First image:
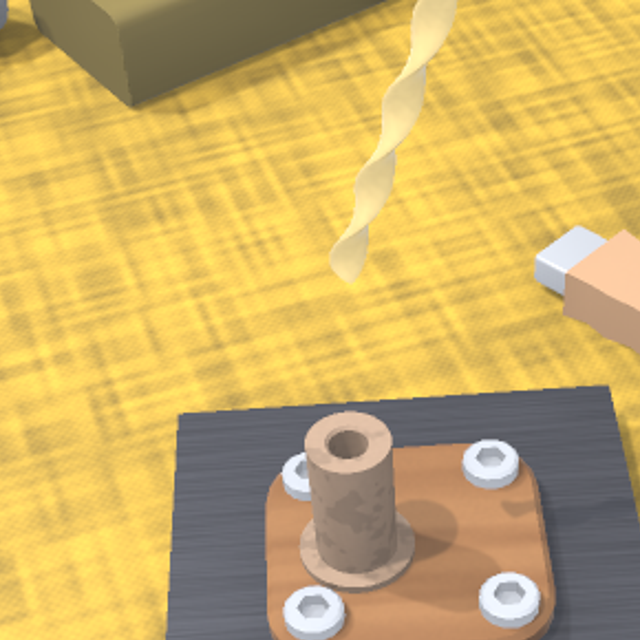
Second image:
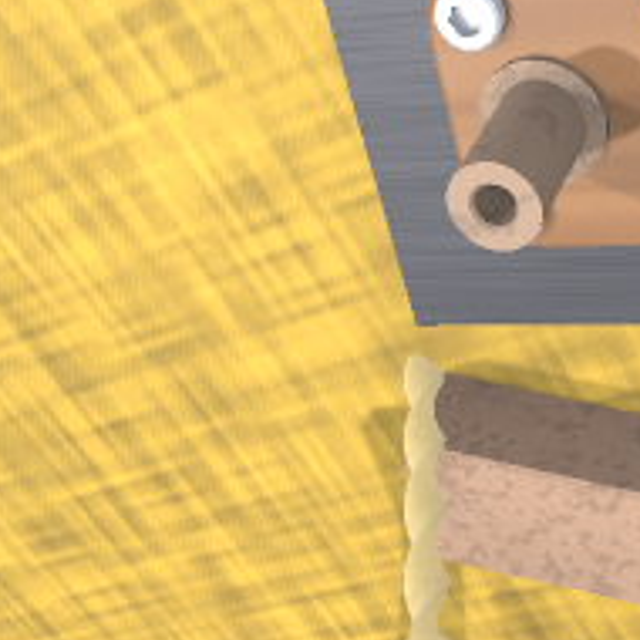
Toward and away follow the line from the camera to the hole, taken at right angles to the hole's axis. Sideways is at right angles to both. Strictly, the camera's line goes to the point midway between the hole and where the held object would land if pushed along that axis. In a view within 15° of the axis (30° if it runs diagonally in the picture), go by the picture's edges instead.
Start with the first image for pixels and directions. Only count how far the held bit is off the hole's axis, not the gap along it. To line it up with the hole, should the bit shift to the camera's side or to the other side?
the other side
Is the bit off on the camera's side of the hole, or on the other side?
the camera's side
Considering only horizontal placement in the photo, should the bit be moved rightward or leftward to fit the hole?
It should be moved leftward.
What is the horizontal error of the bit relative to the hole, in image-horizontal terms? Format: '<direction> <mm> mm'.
right 1 mm
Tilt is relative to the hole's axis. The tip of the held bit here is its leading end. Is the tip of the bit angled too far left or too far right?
Too far left
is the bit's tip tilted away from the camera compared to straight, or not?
yes
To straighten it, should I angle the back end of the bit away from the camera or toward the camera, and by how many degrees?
Away from the camera, 2 degrees
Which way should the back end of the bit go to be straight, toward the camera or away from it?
Away from the camera, by 2°.
